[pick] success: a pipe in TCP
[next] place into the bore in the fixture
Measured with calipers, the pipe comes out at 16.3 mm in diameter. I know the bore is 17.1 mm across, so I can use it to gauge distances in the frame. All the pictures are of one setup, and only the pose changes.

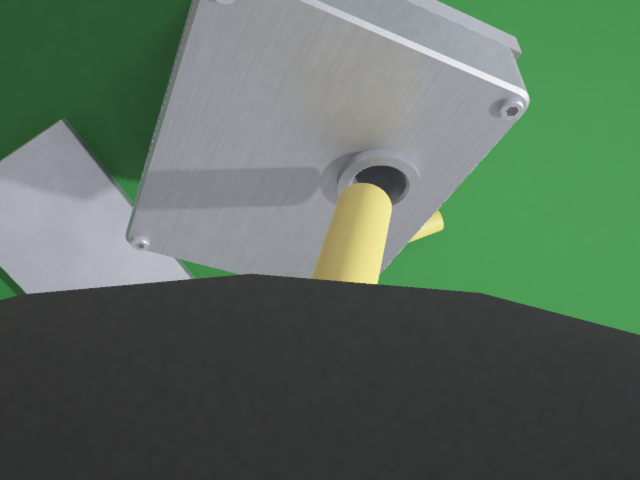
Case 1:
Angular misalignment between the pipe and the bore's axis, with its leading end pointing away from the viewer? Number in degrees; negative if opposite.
+15.2

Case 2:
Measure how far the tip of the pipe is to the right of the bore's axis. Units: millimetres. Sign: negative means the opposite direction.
-5

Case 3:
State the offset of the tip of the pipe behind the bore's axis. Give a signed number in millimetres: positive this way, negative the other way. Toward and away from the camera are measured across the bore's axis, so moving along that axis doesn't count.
-1
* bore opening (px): [378, 187]

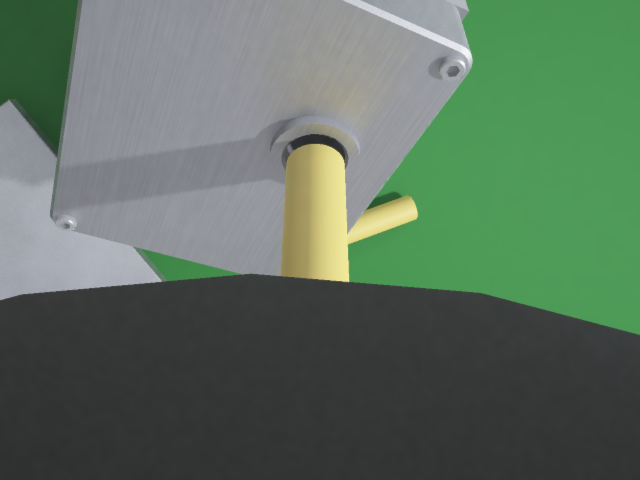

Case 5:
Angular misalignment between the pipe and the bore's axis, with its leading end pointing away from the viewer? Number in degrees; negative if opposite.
0.0

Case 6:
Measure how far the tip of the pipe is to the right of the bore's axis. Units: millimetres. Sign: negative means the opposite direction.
0

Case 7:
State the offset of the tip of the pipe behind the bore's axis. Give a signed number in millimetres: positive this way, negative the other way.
0
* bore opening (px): [314, 159]

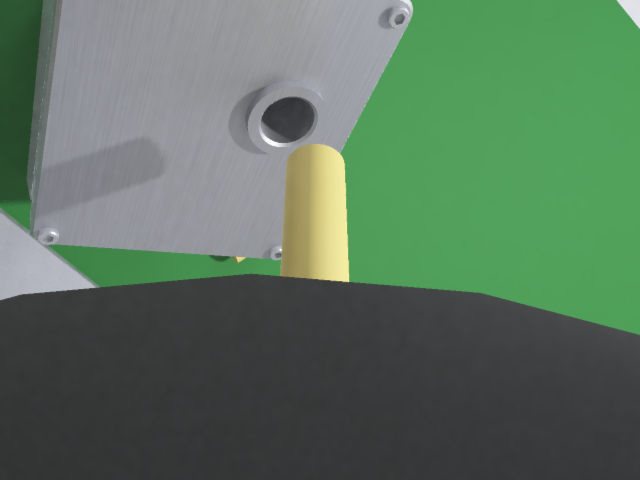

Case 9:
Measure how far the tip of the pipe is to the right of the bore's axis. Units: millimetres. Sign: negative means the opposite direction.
+2

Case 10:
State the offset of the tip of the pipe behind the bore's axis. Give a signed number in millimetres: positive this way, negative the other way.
-2
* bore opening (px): [288, 122]

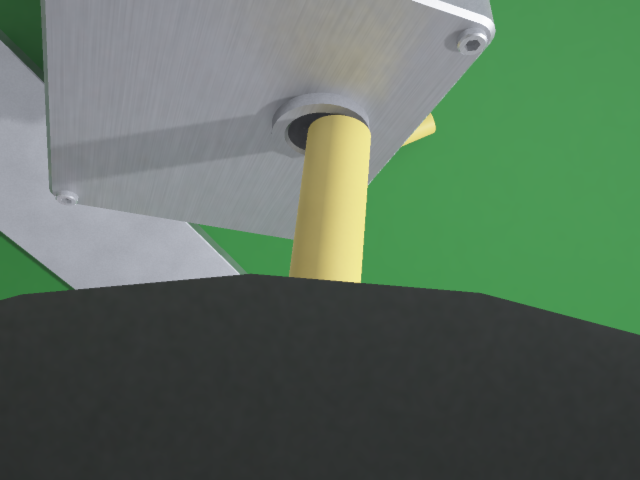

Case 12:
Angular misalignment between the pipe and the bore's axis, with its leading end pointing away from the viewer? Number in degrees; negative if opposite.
-0.1

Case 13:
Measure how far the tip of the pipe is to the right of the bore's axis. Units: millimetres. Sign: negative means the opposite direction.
+5

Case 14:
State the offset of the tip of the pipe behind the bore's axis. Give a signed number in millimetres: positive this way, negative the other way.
-1
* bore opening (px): [320, 136]
